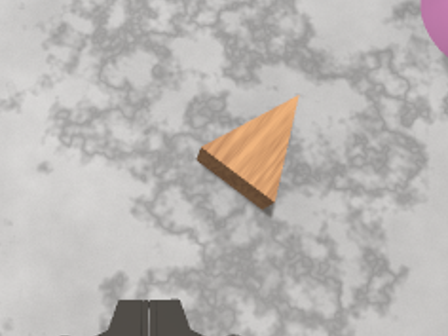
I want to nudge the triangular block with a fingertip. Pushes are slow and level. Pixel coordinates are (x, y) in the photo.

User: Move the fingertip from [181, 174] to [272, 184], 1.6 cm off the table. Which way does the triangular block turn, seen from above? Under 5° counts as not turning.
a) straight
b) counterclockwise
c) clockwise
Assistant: b
